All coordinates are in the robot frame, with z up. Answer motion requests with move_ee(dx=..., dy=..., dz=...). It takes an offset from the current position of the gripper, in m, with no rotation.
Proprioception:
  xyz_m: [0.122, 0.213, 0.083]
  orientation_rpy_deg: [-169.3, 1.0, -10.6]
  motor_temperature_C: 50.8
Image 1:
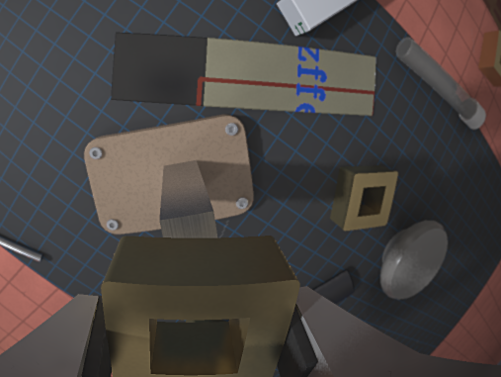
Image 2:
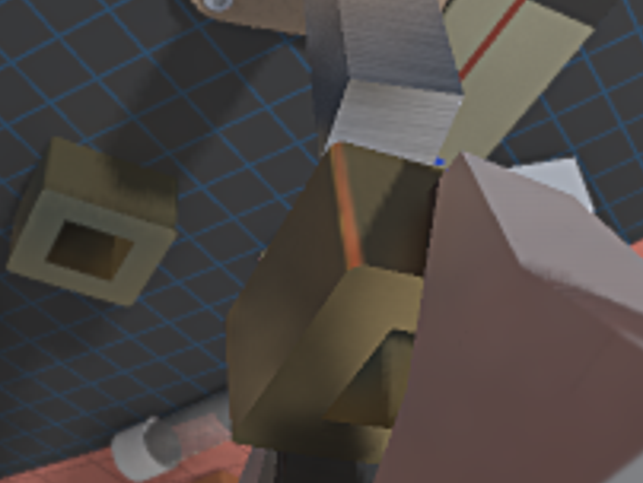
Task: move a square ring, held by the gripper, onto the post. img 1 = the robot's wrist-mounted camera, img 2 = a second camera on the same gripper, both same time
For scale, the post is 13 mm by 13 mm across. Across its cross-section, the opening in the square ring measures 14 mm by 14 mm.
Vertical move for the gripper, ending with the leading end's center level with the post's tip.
move_ee(dx=0.000, dy=0.000, dz=-0.020)

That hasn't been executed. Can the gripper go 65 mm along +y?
move_ee(dx=0.000, dy=0.065, dz=0.000)
